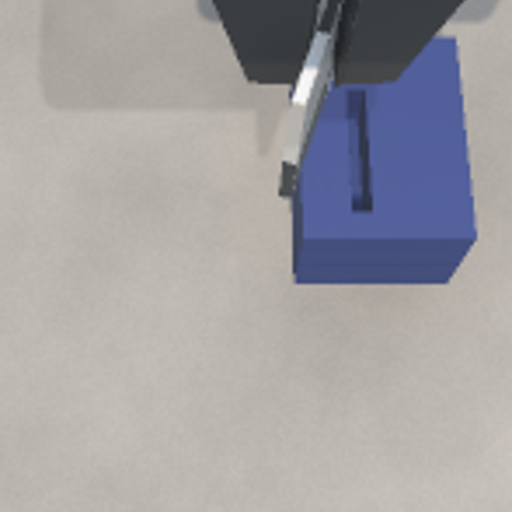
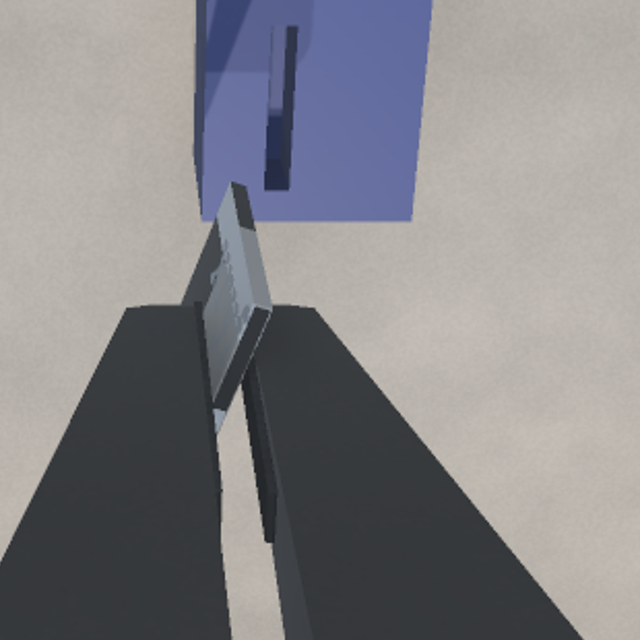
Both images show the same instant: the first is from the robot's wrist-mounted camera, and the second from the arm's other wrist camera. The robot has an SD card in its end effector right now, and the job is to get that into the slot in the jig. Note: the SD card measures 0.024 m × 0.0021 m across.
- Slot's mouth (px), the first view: (358, 148)
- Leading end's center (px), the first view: (307, 133)
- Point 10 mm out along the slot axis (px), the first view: (365, 125)
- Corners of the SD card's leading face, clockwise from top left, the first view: (322, 69), (334, 73), (291, 200), (278, 196)
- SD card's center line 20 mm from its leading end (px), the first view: (317, 71)
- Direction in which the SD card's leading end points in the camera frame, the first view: [0.00, 0.39, 0.92]
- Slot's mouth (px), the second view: (280, 110)
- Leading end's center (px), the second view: (205, 263)
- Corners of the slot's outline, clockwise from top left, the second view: (271, 25), (298, 25), (289, 190), (263, 190)
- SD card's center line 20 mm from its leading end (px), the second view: (214, 343)
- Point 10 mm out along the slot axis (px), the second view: (288, 134)
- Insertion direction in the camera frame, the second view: [0.00, -0.38, 0.93]
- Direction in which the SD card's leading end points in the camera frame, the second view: [0.00, -0.38, 0.93]
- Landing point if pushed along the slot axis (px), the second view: (194, 177)
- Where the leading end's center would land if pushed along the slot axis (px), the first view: (295, 200)
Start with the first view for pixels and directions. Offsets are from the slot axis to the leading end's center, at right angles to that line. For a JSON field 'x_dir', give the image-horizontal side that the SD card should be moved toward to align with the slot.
right
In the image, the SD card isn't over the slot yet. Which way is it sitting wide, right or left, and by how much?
Left, 9 mm
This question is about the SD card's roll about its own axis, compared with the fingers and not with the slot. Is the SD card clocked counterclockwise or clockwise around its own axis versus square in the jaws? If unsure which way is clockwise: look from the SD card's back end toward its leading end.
Clockwise
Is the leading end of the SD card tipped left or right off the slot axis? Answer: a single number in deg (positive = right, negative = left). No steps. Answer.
0.0
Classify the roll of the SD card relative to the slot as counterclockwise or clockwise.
Clockwise
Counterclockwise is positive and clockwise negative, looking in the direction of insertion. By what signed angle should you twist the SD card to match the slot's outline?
+19.0°
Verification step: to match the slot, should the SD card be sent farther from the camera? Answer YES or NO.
YES
